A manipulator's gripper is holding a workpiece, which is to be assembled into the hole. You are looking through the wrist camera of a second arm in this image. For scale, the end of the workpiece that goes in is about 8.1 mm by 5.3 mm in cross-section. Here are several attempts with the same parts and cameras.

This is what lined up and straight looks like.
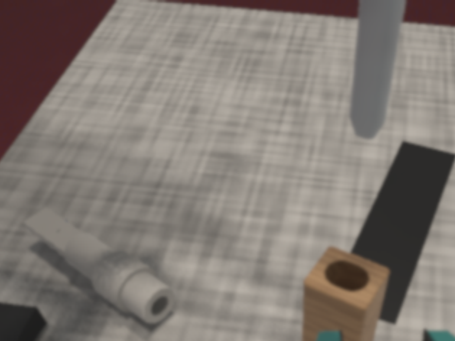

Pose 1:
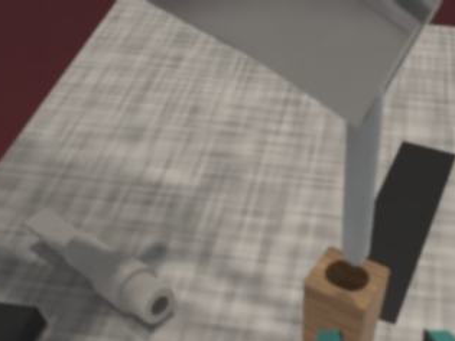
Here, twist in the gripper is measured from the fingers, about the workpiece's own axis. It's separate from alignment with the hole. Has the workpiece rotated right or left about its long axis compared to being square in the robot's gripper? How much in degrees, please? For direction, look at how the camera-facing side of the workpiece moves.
Left, 16 deg
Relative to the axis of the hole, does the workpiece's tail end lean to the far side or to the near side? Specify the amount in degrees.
0 deg
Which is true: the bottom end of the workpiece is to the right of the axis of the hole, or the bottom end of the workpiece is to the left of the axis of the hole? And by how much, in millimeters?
Right, 1.4 mm
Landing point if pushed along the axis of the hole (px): (349, 288)

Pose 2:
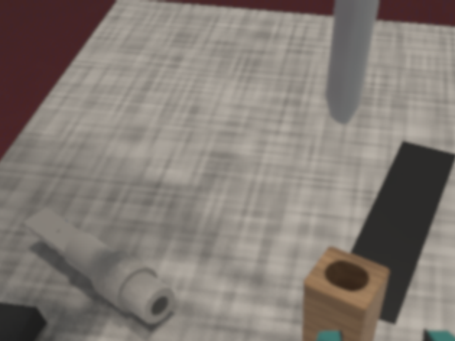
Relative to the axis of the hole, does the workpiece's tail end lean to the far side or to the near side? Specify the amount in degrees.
Far side, 2 deg
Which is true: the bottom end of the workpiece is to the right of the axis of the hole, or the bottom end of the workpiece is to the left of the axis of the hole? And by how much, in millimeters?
Left, 5.6 mm
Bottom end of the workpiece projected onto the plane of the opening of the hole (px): (326, 287)

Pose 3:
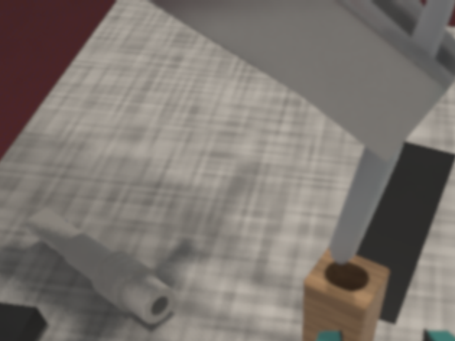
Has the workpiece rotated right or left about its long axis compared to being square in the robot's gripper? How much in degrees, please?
Left, 7 deg
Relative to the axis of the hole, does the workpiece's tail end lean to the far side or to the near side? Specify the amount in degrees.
Near side, 4 deg
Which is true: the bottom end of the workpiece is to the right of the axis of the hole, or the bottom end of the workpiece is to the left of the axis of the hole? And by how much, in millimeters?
Left, 3.1 mm
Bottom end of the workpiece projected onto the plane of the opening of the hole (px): (337, 269)

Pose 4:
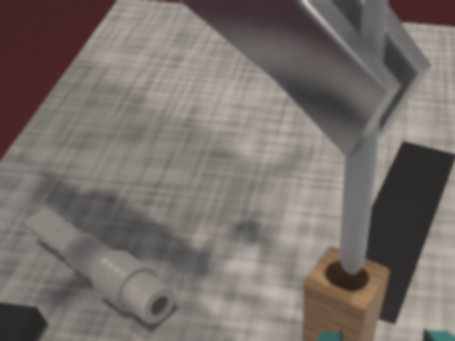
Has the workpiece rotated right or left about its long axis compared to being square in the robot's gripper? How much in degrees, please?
0 deg
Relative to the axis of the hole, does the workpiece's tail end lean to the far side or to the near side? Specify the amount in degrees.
Near side, 2 deg
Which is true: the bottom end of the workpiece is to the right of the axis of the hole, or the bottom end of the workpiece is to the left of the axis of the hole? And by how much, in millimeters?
Right, 0.8 mm
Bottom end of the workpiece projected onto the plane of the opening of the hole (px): (350, 271)

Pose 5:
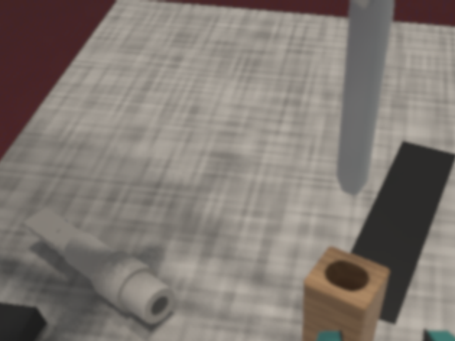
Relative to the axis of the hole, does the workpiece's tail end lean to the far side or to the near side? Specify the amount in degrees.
0 deg
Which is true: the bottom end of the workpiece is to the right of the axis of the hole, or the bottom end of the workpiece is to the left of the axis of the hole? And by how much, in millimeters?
Left, 1.8 mm
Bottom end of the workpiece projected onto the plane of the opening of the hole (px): (340, 273)

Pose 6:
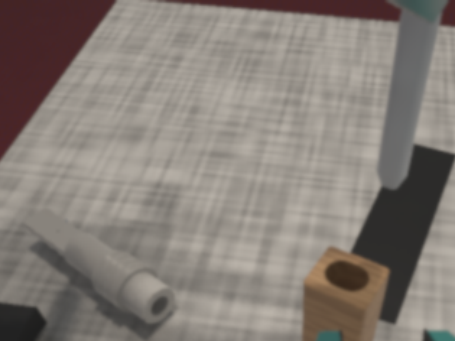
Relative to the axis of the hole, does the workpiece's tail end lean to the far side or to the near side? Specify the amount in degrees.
0 deg
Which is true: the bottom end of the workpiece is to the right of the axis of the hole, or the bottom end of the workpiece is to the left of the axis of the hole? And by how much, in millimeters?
Right, 7.6 mm
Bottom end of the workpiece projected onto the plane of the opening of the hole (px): (376, 249)
